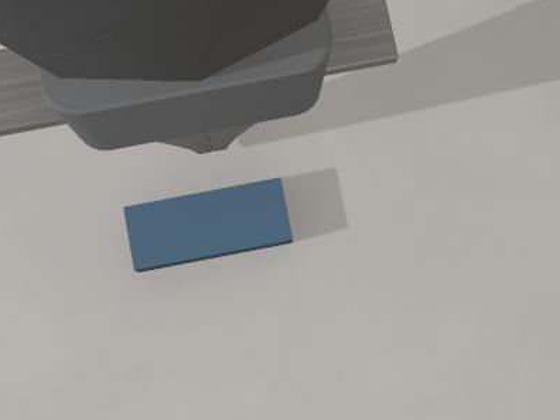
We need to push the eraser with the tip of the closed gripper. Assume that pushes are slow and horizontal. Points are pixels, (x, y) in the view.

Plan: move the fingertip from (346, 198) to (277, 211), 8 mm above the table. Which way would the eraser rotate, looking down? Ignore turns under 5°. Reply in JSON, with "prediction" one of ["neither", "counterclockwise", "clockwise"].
{"prediction": "neither"}
